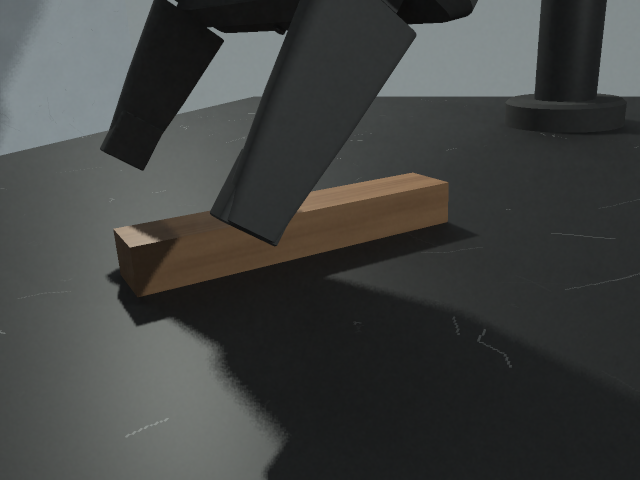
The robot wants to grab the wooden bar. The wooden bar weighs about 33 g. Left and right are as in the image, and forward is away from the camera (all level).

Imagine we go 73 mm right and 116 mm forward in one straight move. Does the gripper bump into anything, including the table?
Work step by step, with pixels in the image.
Path of the gripper's tip: (167, 187) to (364, 125)
Height above the table: 33 mm to 33 mm
Nothing is in the way.
Answer: No
